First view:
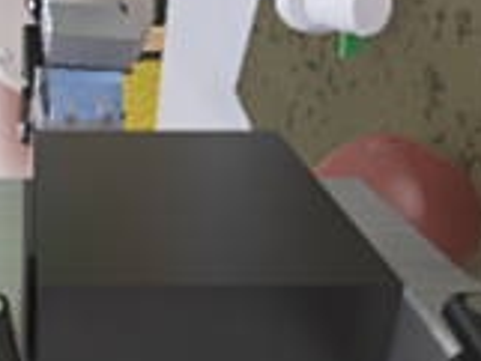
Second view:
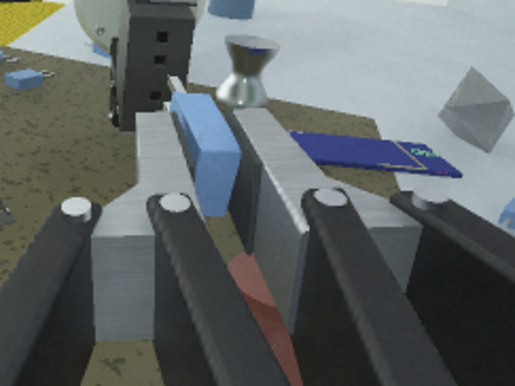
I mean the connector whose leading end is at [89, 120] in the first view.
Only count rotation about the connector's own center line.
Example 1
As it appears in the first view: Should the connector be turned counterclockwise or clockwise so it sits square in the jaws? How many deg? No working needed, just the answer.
8 degrees clockwise

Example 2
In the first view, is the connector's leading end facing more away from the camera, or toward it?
Toward

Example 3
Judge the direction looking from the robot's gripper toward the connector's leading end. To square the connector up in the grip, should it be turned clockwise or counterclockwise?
Counterclockwise
